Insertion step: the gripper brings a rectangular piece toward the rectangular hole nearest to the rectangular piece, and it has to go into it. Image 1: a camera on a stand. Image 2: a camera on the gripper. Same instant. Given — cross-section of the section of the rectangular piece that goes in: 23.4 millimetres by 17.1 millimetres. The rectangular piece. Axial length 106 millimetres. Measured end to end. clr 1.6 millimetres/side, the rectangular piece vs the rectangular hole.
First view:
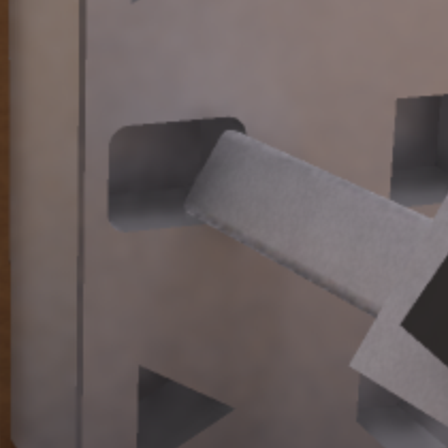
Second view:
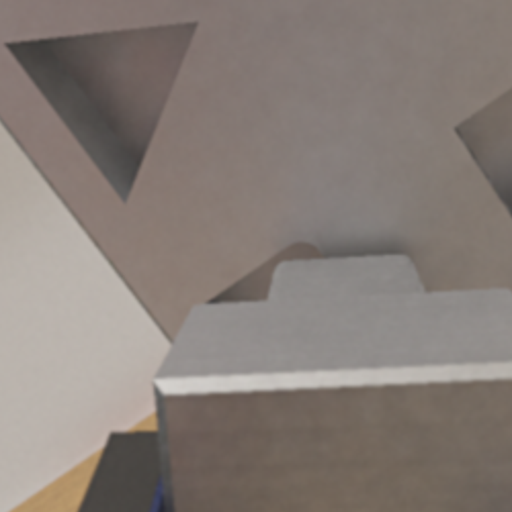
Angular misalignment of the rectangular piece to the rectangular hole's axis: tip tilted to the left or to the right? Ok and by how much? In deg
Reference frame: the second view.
1 degree left

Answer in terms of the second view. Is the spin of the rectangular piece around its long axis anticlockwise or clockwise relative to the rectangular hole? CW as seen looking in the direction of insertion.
Clockwise

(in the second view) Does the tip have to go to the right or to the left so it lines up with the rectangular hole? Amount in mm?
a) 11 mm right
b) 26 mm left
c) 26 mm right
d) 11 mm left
d

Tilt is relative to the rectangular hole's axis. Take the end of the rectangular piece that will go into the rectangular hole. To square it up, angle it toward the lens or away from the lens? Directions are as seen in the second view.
Toward the lens

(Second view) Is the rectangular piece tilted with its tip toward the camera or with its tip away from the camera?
It's tilted 5° with its tip away from the camera.

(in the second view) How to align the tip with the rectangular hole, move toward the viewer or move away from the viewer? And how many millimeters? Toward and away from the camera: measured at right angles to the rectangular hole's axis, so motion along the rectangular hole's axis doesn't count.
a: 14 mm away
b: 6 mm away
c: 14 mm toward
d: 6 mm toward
b

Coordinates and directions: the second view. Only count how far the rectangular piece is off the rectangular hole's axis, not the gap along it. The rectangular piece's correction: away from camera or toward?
Away from the camera.
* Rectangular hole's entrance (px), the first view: (177, 174)
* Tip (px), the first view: (252, 194)
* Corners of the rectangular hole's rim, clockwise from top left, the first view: (108, 127), (247, 115), (242, 220), (107, 234)
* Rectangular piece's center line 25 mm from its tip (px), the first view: (319, 228)
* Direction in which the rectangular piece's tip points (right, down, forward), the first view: [-0.31, -0.30, 0.90]
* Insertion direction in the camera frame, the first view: [-0.23, -0.36, 0.91]
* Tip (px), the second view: (345, 307)
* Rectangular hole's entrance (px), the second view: (278, 321)
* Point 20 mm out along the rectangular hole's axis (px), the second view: (268, 358)
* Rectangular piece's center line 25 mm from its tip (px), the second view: (347, 340)
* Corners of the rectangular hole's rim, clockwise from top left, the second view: (184, 317), (306, 233), (373, 326), (251, 405)
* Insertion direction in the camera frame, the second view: [0.11, -0.37, 0.92]
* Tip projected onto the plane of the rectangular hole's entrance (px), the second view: (346, 297)
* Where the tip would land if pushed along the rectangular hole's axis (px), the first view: (239, 184)
